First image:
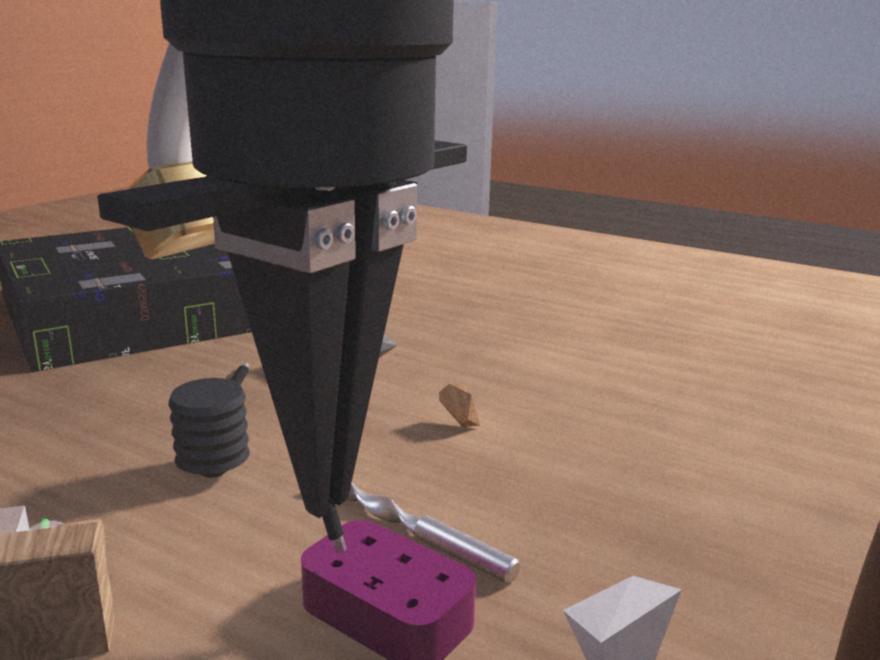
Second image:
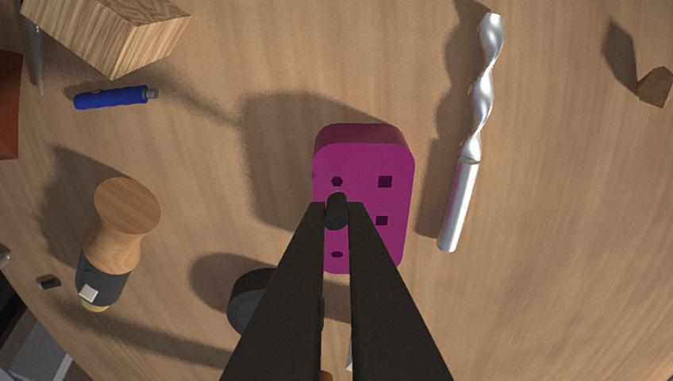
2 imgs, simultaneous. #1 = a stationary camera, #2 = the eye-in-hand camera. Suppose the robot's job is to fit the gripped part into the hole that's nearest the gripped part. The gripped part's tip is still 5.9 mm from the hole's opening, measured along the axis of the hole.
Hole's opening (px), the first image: (337, 563)
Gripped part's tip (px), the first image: (340, 551)
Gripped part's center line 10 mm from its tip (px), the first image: (332, 523)
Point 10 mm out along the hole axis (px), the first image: (336, 538)
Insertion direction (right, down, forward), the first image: [-0.02, 0.93, 0.36]
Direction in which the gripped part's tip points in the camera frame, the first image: [0.26, 0.95, 0.16]
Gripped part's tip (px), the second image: (337, 196)
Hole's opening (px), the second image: (336, 181)
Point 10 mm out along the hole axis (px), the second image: (336, 198)
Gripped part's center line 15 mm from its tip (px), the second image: (336, 207)
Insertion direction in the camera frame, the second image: [0.00, -0.52, 0.85]
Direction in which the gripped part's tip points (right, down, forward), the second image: [0.01, -0.20, 0.98]
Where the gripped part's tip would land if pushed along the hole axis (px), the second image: (337, 186)
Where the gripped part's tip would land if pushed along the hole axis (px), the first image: (341, 565)
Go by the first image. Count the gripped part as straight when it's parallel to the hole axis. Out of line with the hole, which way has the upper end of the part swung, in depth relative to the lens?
Away from the lens
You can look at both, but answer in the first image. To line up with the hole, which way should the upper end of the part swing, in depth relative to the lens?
Toward the lens
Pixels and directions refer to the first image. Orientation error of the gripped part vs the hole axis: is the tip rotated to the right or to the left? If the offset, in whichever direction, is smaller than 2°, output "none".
Right
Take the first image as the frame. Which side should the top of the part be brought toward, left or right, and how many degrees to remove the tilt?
Right, 14°
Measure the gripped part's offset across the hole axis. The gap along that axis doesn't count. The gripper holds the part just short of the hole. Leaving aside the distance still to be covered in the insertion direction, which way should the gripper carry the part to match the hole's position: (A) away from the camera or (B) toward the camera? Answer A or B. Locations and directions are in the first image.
A
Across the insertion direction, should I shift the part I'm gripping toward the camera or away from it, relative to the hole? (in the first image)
I should shift it away from the camera.
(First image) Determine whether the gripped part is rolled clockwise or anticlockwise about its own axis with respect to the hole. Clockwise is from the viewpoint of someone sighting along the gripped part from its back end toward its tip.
Anticlockwise
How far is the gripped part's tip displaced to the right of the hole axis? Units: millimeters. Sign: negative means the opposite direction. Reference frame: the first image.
1.4
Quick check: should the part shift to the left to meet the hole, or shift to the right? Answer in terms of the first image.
It should shift to the left.
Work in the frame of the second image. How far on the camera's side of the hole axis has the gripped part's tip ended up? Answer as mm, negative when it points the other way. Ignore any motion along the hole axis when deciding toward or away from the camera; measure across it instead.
-1.9
